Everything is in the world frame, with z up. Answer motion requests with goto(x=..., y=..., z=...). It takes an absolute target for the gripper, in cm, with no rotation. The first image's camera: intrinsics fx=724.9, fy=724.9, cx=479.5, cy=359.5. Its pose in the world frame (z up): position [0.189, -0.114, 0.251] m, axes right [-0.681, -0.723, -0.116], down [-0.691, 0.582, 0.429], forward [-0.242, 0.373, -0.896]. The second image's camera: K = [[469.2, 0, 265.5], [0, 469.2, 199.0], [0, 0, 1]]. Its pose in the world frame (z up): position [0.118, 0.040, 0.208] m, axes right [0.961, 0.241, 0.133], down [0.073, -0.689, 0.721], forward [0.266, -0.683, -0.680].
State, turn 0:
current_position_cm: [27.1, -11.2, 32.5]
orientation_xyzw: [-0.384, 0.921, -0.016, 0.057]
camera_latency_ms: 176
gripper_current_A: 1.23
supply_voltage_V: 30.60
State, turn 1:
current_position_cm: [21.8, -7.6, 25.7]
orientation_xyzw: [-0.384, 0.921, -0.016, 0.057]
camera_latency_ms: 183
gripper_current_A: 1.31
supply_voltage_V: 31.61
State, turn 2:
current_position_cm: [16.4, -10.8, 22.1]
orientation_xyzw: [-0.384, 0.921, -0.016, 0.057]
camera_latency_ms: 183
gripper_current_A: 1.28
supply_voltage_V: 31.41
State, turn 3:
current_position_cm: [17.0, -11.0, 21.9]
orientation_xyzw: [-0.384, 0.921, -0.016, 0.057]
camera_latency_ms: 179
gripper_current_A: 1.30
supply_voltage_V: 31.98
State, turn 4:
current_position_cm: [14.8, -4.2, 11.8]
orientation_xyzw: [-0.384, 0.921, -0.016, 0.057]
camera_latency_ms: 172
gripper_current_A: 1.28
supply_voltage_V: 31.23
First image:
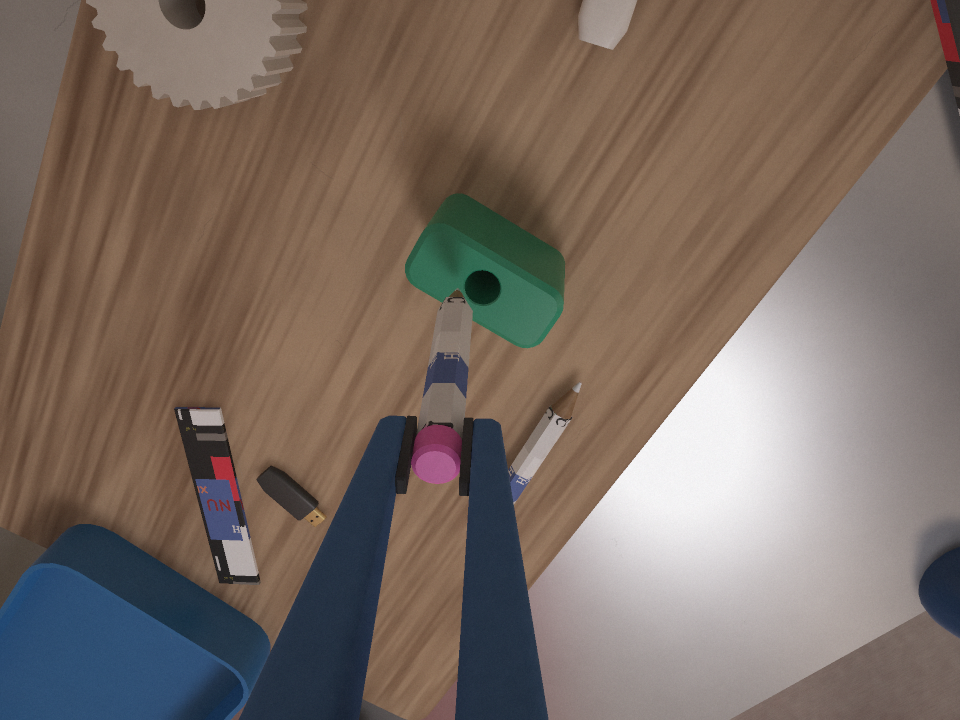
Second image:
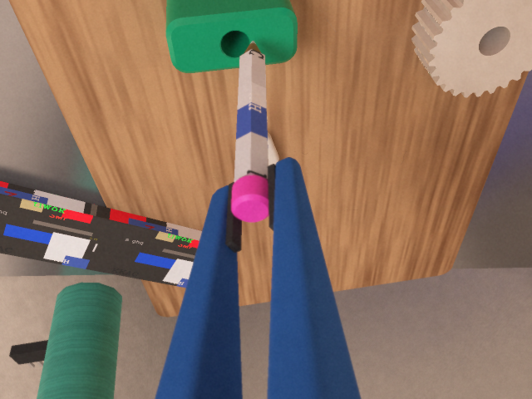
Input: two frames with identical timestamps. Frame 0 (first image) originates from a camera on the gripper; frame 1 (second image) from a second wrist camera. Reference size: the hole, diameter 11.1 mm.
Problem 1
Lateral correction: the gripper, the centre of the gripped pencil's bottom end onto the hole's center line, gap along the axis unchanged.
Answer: goto(x=14.3, y=-4.7, z=11.8)
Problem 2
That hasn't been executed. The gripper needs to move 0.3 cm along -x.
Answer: goto(x=14.5, y=-4.2, z=11.8)
